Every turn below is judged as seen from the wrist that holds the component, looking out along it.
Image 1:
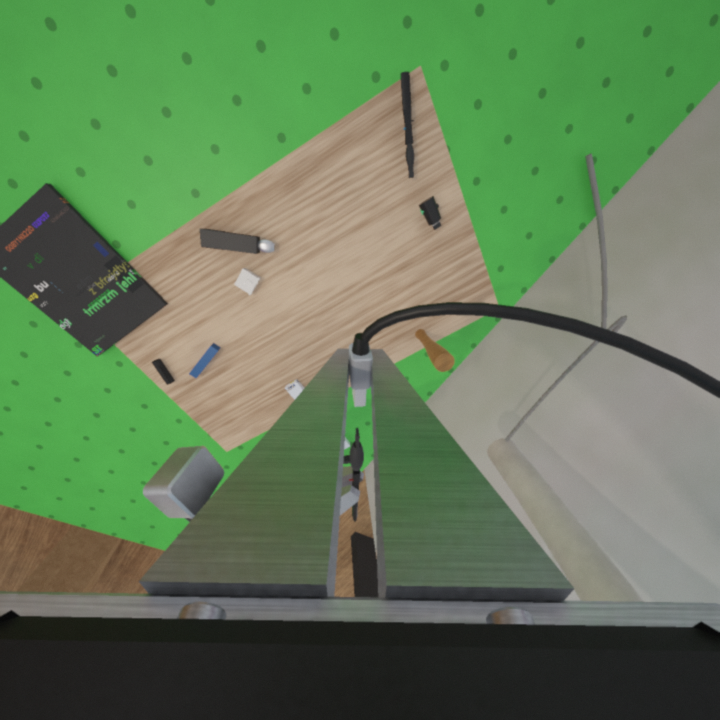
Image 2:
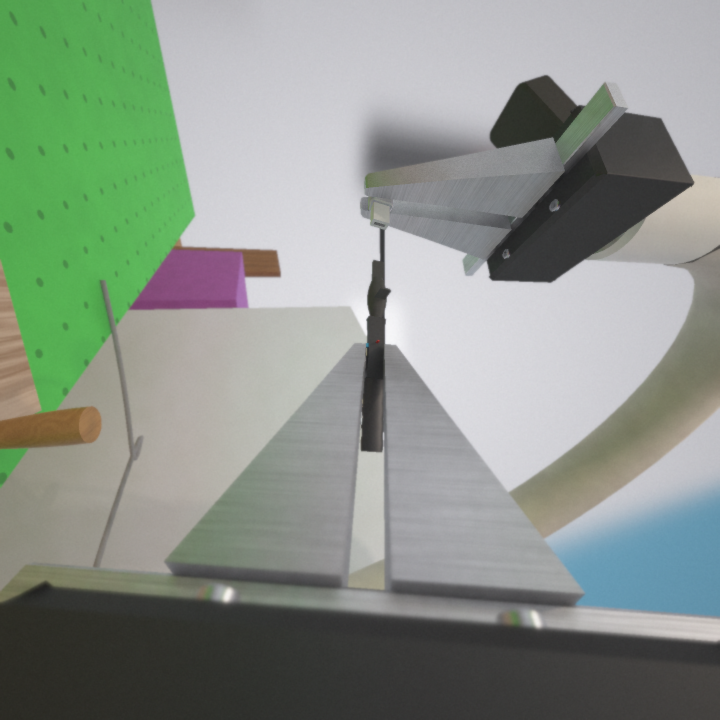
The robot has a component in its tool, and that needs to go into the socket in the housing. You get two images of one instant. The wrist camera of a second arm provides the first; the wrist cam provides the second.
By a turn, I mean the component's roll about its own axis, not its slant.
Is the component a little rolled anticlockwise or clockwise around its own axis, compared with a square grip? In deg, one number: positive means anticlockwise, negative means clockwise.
-19.2
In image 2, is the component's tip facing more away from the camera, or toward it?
away
